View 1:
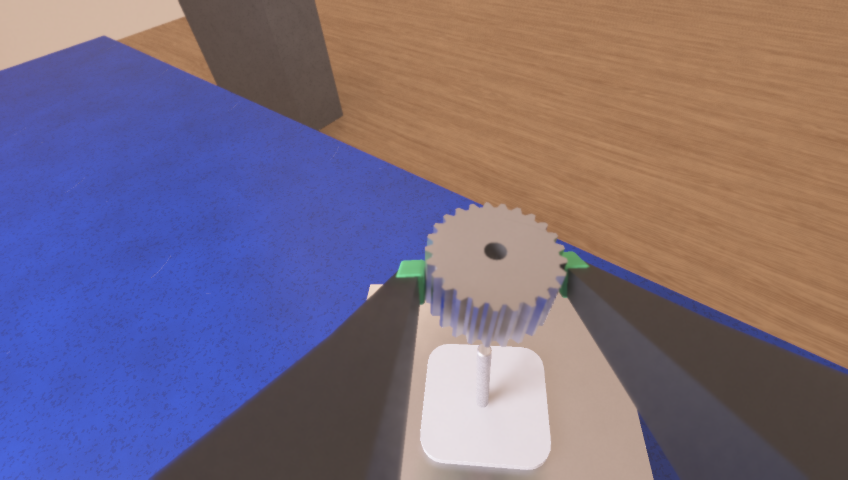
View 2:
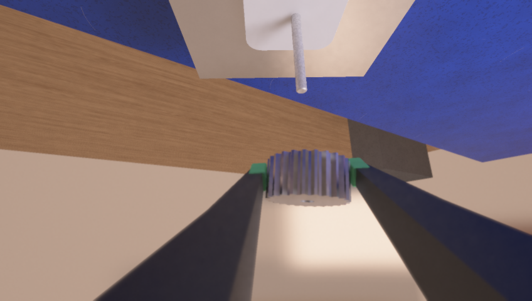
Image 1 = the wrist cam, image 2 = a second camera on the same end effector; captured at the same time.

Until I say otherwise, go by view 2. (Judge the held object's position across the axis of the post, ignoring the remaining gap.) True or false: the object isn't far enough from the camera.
True

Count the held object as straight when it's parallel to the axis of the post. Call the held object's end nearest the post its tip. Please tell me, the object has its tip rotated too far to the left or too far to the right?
Too far to the right.

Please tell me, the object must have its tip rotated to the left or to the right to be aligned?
To the left.

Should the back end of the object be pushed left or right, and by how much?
Right, 5°

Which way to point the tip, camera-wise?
Toward the camera.
